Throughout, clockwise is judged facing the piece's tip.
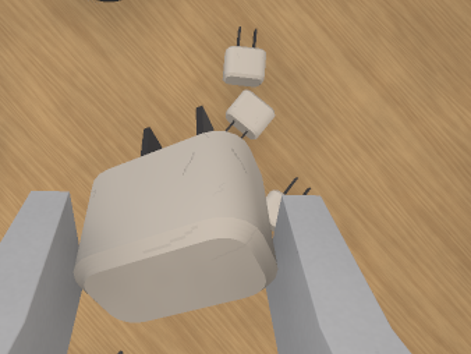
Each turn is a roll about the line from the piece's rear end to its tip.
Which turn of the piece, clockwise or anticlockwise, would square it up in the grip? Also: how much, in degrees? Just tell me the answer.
anticlockwise, 26°
